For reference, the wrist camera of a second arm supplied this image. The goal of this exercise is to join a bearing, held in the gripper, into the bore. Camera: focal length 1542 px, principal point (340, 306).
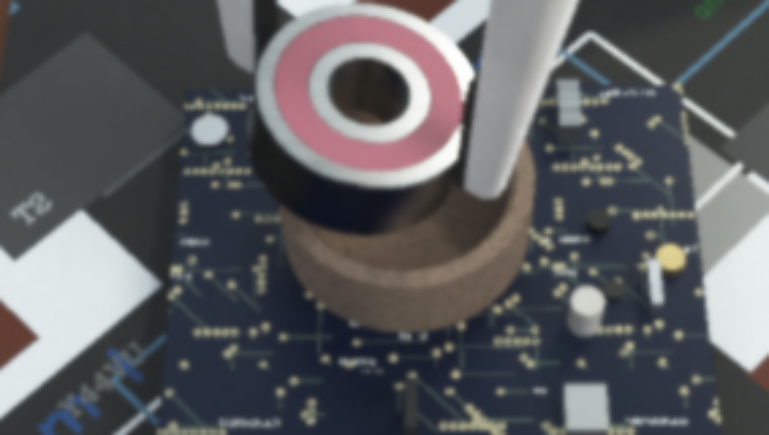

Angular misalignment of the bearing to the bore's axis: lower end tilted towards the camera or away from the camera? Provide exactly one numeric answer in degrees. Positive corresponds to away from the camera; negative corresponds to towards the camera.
1
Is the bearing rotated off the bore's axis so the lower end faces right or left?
left
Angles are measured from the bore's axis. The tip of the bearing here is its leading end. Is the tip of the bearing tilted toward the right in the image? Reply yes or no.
no
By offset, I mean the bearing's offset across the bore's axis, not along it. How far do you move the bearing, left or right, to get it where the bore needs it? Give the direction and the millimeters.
8.8 mm right
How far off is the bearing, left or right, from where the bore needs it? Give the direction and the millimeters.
8.8 mm left
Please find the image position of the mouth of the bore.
(405, 176)
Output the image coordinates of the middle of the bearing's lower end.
(354, 143)
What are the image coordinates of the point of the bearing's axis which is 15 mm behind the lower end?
(368, 92)
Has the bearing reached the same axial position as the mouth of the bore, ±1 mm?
no
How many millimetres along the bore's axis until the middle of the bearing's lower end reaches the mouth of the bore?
10.8 mm
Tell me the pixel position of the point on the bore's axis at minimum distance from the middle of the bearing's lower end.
(404, 141)
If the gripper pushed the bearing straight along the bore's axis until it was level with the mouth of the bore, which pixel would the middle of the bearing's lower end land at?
(357, 178)
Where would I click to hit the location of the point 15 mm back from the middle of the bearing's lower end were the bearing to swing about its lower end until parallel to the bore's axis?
(351, 91)
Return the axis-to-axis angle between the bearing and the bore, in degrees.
11°
